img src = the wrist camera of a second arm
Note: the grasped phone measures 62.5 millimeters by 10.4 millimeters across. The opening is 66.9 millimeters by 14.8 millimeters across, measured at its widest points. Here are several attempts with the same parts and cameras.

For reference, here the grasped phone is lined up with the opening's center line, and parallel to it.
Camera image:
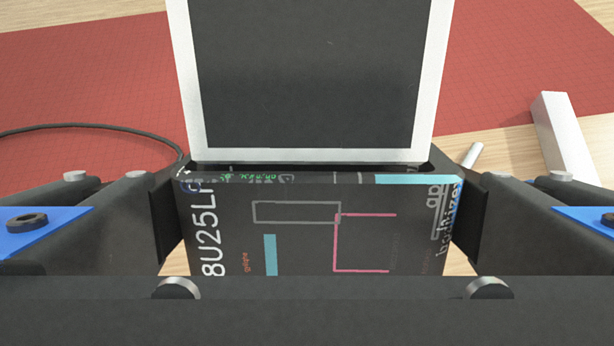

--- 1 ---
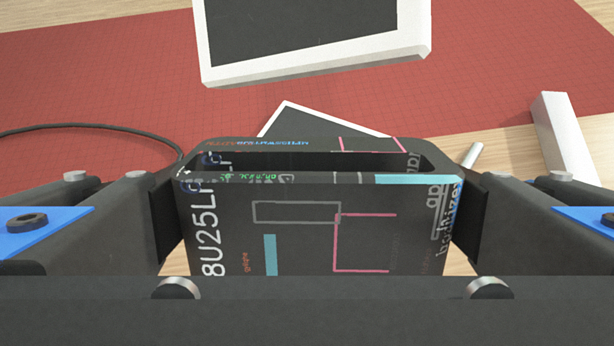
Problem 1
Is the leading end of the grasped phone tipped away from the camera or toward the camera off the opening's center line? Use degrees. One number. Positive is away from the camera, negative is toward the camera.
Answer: -14.9
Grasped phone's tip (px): (300,75)
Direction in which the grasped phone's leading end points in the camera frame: [0.07, 0.98, 0.16]

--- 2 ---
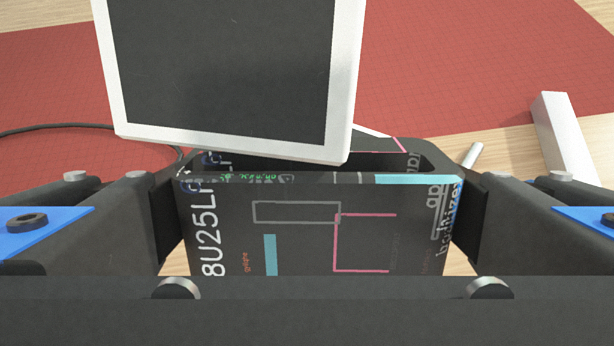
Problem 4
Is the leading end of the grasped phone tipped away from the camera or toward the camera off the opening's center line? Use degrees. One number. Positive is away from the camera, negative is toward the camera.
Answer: -1.3
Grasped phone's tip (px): (229,147)
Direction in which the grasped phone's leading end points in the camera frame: [-0.05, 0.92, 0.38]

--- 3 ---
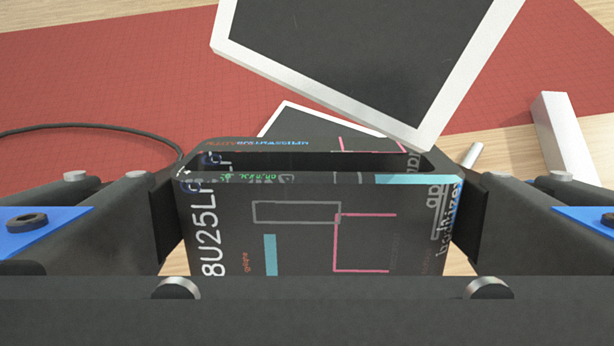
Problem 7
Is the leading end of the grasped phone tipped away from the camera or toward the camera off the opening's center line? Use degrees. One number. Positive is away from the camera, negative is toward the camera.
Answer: 4.3
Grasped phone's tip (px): (316,98)
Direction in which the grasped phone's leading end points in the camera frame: [-0.36, 0.82, 0.45]

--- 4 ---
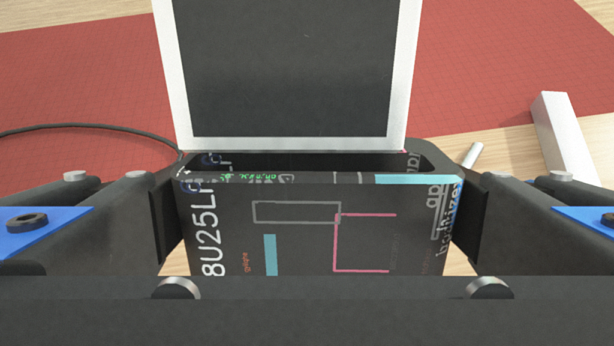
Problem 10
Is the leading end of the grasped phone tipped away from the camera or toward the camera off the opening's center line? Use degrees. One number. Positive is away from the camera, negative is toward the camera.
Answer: -0.1
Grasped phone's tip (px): (291,148)
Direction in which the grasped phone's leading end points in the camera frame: [0.01, 0.91, 0.41]

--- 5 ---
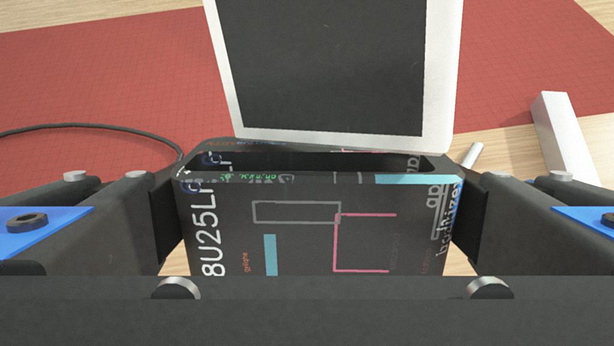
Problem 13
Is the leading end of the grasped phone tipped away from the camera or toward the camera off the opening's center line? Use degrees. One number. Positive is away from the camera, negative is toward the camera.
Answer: 2.1
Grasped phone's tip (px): (329,142)
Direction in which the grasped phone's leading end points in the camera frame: [0.13, 0.89, 0.43]
